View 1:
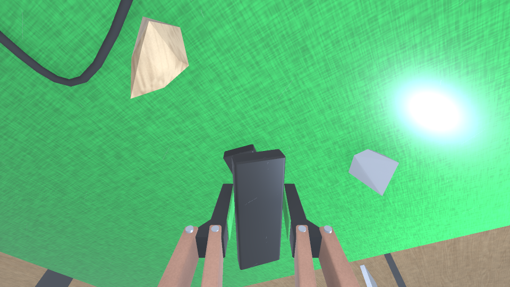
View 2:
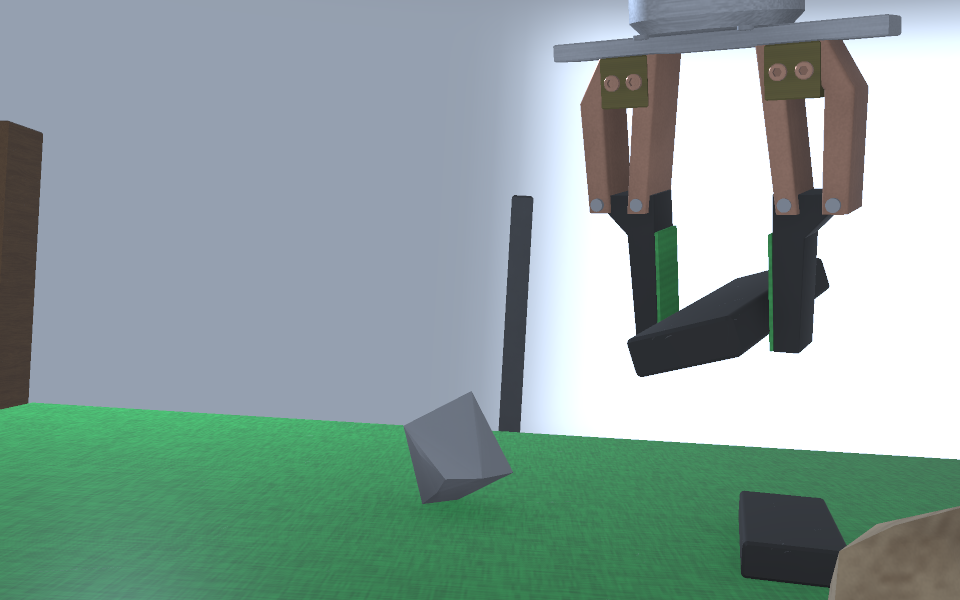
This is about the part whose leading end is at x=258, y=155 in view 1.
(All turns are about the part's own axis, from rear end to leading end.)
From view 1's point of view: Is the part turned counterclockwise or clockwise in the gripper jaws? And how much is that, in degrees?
Counterclockwise, 16°
